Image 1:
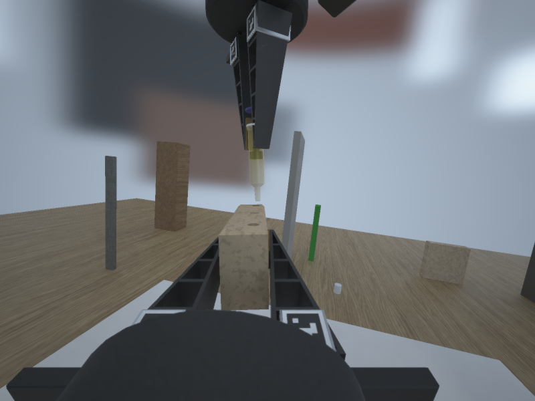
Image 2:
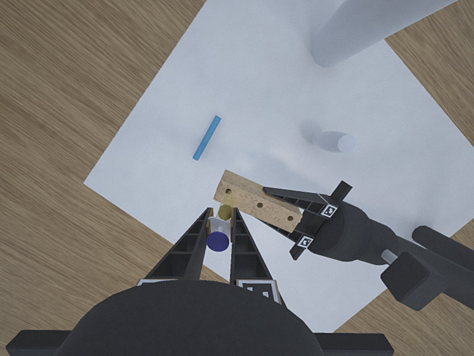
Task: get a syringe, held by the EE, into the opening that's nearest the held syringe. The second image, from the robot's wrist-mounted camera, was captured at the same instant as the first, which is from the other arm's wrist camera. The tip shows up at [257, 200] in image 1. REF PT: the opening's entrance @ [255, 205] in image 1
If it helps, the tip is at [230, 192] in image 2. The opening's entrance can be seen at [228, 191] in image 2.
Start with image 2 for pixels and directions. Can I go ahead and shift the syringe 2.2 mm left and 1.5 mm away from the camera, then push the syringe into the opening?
Yes. It's already straight, so go ahead.
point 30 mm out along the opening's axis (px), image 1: [255, 172]
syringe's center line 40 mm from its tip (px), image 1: [256, 155]
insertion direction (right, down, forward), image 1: [0.01, 0.99, 0.12]
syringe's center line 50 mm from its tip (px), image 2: [223, 218]
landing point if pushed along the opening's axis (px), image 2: [230, 190]
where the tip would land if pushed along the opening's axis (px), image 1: [258, 205]
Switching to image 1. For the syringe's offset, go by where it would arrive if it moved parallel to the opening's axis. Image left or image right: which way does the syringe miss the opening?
Image right
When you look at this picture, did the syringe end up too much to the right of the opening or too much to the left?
right
